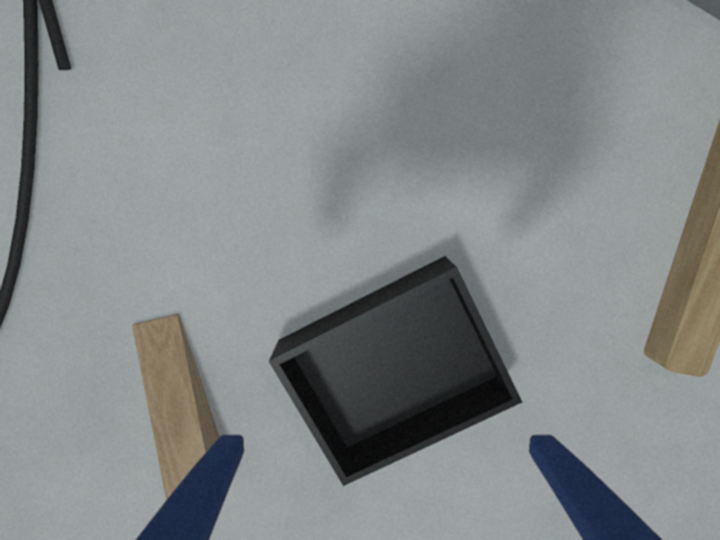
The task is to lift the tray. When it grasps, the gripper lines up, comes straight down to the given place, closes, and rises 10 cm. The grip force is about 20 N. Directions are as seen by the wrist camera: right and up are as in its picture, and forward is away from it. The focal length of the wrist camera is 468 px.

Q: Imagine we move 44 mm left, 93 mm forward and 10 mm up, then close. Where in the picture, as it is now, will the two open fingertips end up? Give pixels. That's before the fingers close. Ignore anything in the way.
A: (201, 354) and (375, 355)

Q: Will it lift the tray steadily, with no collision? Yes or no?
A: No

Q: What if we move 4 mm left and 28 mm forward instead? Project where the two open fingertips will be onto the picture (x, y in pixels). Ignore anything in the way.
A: (250, 416) and (489, 416)

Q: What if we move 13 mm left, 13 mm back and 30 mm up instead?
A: (186, 354) and (500, 355)
